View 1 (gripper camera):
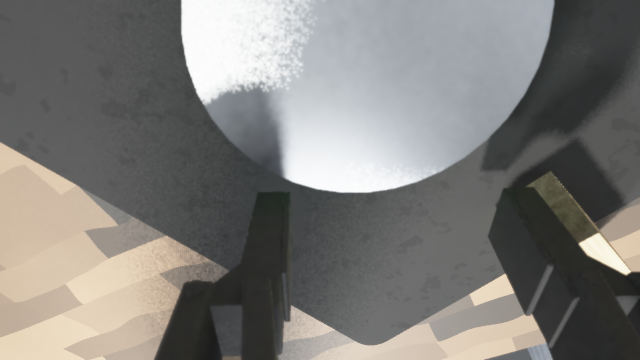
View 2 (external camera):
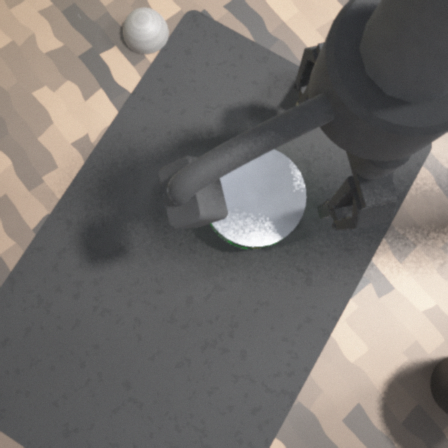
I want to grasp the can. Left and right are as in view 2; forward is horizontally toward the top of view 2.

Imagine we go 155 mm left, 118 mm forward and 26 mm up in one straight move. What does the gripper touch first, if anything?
The can
